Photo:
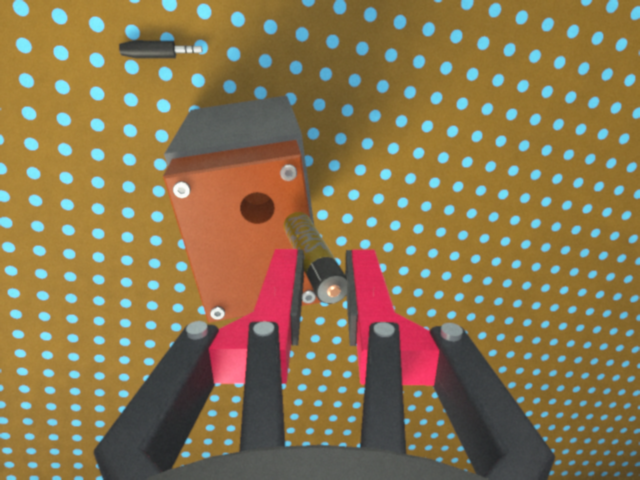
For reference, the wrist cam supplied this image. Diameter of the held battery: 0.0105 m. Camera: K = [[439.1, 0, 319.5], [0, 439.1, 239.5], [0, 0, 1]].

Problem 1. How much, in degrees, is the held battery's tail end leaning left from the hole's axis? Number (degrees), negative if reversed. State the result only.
-9
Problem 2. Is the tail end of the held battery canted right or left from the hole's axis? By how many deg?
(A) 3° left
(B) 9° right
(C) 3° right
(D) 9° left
B
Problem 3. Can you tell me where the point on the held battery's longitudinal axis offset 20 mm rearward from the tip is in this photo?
(311, 249)
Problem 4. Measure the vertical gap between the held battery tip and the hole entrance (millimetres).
5.1 mm
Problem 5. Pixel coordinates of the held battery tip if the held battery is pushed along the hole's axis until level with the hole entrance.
(295, 218)
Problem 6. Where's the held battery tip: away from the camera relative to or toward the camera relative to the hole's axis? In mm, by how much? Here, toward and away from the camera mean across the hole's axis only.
Away, 5.9 mm
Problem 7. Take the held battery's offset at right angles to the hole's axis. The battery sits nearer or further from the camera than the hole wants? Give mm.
Further, 5.9 mm.
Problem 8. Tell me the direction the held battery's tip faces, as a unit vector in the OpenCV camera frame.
[-0.29, -0.46, 0.84]
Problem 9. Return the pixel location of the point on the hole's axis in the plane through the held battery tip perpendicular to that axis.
(257, 213)
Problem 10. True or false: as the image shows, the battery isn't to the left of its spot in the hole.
True
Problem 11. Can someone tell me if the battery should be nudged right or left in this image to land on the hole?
It should be nudged left.
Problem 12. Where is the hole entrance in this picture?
(257, 208)
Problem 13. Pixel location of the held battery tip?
(296, 224)
